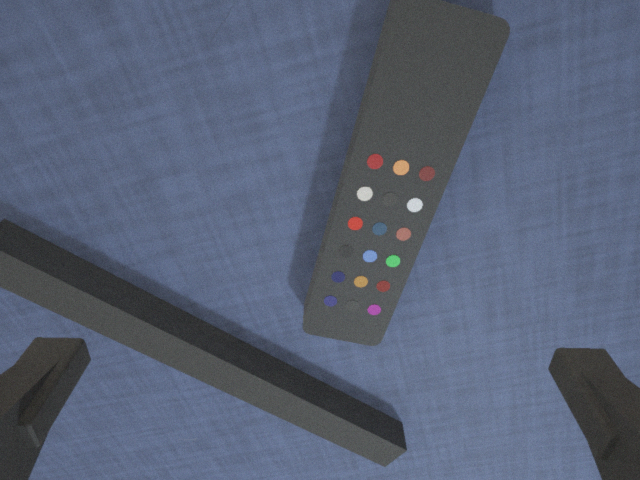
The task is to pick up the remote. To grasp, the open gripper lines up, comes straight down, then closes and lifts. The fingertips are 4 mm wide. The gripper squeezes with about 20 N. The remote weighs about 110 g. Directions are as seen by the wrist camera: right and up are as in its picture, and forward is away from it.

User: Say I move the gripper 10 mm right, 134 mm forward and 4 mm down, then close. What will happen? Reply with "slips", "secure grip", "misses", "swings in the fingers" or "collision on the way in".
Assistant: misses

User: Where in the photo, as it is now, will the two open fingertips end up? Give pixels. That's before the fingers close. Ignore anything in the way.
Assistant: (241, 294) and (436, 298)
